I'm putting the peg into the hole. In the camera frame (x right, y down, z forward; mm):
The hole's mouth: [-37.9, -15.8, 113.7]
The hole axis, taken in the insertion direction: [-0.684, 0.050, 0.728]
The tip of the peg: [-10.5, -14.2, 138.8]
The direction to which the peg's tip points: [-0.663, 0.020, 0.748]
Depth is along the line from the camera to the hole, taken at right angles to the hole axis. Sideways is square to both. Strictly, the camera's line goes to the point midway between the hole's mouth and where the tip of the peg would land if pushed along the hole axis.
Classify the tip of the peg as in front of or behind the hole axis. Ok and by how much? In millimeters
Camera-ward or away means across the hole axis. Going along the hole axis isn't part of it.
35.1 mm behind

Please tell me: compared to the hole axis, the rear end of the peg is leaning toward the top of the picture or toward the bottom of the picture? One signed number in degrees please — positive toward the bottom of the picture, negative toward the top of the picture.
1

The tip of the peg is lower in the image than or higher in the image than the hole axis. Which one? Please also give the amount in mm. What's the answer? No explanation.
12.2 mm lower

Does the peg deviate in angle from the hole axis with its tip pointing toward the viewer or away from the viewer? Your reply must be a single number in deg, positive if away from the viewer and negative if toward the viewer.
2
